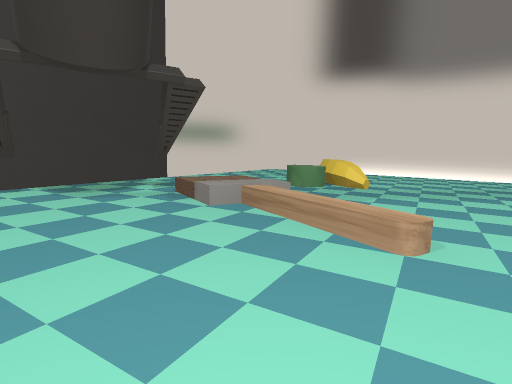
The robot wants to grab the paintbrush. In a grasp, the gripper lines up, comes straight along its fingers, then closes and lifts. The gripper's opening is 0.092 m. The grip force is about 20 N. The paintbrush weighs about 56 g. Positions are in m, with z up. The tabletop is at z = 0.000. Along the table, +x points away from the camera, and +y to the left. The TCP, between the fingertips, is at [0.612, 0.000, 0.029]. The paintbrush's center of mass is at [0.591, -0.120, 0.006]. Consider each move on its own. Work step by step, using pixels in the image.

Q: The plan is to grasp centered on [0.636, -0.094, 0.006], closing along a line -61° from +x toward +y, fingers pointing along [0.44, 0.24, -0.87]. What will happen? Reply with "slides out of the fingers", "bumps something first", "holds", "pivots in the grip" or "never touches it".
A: Open fingertips: [165, 186] and [267, 183]
Their height above the table: 0.006 m
Way in: clear.
The fingers overlap it by 0.010 m from their tips.
Width at the pads: 0.064 m
Once gripped, the pads press on it head-on.
Weight: about 56 g
Center of mass: [251, 192]
The pads can hold that.
Answer: holds

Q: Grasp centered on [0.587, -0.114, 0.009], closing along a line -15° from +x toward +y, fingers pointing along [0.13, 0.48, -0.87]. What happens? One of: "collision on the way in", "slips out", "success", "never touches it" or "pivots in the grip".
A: Open fingertips: [215, 199] and [259, 182]
Their height above the table: 0.009 m
Way in: a finger hits the paintbrush at [267, 179].
Answer: collision on the way in
